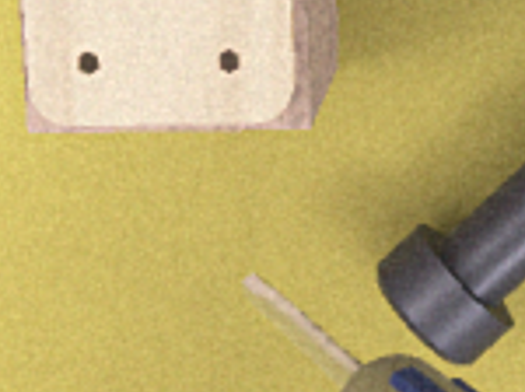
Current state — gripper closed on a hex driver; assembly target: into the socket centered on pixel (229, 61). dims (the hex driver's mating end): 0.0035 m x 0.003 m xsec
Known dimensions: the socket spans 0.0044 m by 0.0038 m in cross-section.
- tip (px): (253, 286)
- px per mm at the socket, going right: 5.8
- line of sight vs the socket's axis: 11°
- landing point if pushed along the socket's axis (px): (301, 170)

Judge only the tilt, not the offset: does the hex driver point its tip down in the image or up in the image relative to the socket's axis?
down

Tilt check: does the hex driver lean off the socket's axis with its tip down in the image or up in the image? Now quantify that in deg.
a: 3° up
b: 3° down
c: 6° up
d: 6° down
b

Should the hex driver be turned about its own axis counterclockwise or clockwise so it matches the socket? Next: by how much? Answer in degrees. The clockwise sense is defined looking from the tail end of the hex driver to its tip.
Unclear from this view: probably between 7° clockwise and 34° counterclockwise. A closer look or another angle would help.

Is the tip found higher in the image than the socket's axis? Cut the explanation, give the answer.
no

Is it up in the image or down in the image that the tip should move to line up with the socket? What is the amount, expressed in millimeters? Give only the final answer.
up, 19.3 mm

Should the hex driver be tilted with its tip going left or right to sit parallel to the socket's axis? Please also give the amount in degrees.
right, 19°

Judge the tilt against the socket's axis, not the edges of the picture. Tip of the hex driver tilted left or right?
Left
